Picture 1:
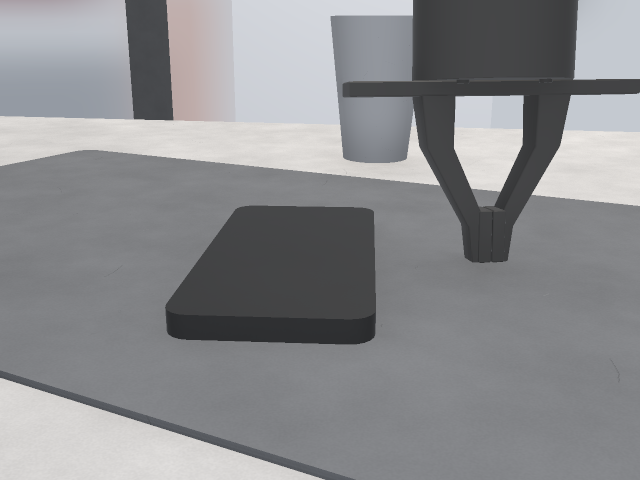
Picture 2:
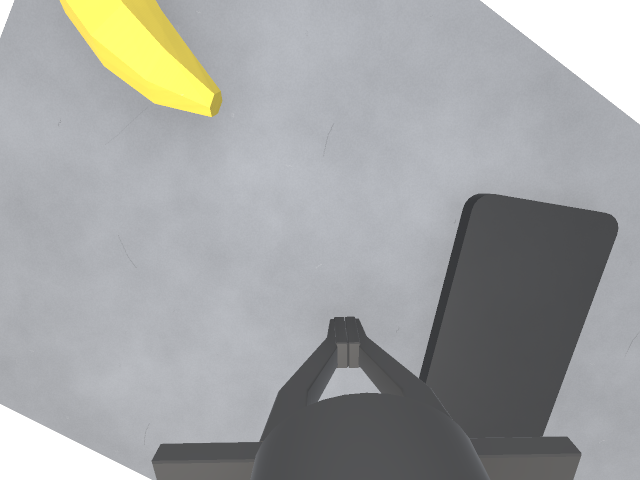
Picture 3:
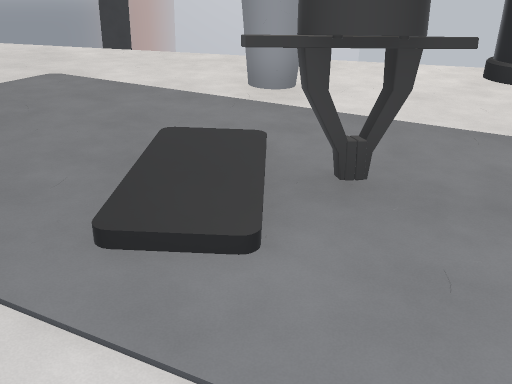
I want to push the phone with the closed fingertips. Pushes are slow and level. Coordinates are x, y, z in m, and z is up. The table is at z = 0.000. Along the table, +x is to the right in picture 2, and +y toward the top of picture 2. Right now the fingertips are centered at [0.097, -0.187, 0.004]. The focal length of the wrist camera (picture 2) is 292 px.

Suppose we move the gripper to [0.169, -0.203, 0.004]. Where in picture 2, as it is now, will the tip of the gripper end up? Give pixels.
[475, 355]

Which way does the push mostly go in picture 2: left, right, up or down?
right

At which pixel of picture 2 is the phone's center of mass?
[500, 341]

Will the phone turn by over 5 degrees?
Yes
